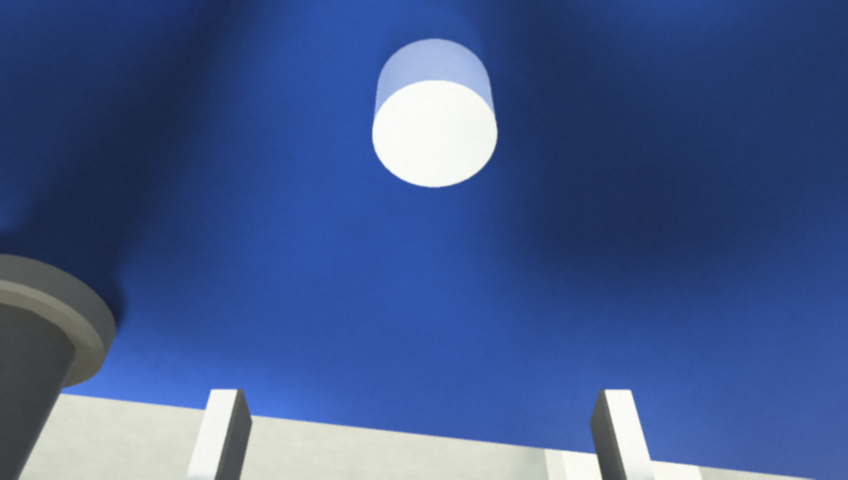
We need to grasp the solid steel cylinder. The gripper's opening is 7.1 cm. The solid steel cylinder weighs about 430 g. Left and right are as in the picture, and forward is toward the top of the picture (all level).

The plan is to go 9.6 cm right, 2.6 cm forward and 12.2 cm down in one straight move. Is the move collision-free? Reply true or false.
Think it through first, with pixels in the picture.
Path of the gripper's tip: (421, 405) to (721, 32)
Height above the table: 16.2 cm to 4.0 cm
Nothing is in the way.
Answer: true
